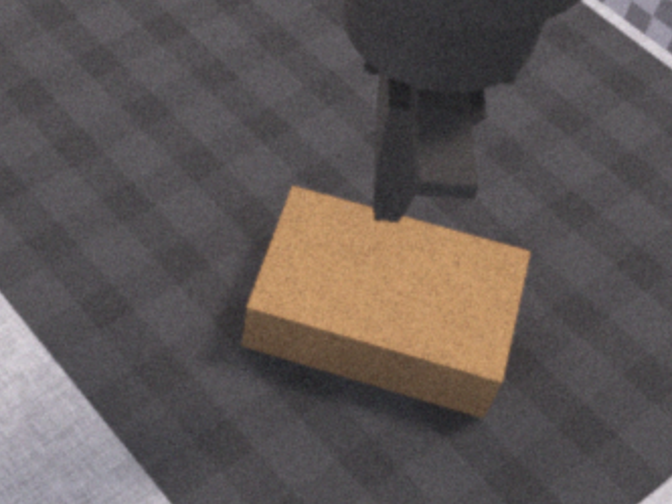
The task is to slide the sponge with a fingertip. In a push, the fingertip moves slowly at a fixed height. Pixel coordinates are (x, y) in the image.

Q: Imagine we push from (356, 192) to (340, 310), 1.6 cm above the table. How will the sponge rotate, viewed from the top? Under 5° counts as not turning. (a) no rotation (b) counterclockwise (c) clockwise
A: b
